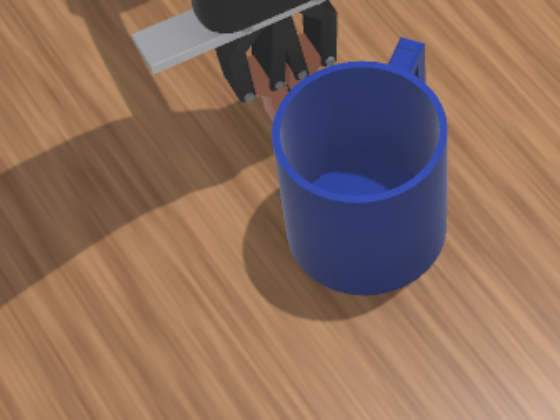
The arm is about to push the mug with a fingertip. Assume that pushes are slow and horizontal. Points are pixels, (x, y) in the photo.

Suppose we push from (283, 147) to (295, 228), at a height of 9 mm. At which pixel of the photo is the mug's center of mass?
(369, 177)

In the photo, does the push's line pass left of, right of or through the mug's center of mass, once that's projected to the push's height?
Left of it

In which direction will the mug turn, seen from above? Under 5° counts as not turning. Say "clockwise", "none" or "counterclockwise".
counterclockwise
